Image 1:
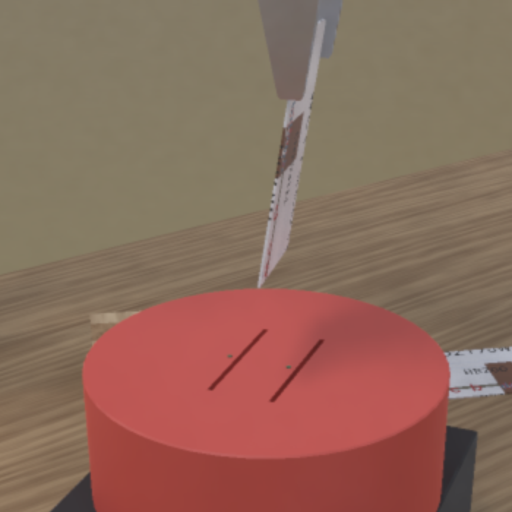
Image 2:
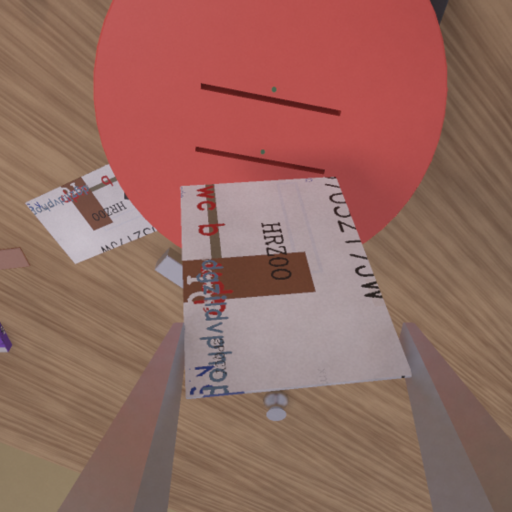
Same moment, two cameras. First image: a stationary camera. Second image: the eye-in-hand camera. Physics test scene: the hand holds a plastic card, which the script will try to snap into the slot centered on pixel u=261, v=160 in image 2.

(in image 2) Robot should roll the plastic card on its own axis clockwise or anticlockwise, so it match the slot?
clockwise
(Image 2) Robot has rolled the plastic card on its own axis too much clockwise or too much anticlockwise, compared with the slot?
anticlockwise
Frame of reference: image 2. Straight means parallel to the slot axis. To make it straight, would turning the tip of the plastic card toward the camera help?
No
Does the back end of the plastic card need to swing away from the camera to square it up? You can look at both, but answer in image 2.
No
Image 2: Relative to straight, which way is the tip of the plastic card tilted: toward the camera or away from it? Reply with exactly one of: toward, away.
toward
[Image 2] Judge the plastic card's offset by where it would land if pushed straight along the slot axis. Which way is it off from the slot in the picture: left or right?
Left
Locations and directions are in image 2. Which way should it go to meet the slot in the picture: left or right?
Right
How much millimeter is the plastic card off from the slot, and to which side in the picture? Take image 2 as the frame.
0.7 mm to the left
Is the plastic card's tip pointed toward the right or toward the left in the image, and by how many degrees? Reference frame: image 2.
Toward the left, 7°
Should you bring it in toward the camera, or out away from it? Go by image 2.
Out away from it
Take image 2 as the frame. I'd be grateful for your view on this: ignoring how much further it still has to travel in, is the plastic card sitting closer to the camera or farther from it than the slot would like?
closer
